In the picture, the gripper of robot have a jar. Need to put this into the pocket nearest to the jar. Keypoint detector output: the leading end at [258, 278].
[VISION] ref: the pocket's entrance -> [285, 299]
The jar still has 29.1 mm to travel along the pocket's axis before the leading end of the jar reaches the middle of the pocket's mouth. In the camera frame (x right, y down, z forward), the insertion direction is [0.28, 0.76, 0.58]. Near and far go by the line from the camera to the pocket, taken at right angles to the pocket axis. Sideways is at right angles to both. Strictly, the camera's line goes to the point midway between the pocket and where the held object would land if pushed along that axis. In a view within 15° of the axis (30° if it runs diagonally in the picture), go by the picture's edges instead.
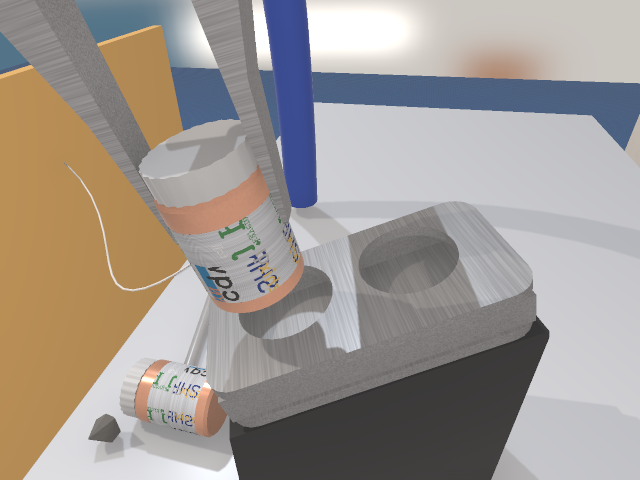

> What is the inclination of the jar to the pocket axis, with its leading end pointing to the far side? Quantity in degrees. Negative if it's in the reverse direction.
+1.2
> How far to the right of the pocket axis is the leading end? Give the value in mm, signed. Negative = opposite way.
-7.2
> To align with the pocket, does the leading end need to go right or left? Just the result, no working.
Right
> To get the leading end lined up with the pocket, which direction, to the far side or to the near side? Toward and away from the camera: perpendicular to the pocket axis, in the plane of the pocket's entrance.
Far side
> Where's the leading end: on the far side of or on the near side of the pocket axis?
Near side
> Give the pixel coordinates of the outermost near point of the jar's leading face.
[270, 305]
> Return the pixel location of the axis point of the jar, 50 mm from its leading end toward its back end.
[215, 189]
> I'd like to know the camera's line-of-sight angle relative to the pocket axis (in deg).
48.9 deg
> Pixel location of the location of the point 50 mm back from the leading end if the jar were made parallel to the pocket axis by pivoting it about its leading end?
[213, 189]
